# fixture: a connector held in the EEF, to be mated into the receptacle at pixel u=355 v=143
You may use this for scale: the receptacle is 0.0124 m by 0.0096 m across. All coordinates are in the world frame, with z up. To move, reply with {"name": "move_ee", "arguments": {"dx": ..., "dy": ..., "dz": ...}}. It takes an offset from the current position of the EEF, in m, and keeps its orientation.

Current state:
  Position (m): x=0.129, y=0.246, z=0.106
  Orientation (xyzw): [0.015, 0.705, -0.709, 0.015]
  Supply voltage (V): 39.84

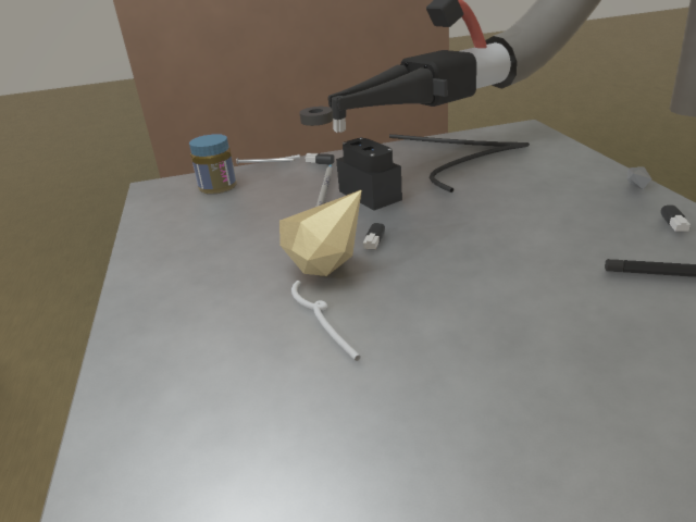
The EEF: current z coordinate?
0.106 m
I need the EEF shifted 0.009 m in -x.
{"name": "move_ee", "arguments": {"dx": -0.009, "dy": 0.000, "dz": 0.000}}
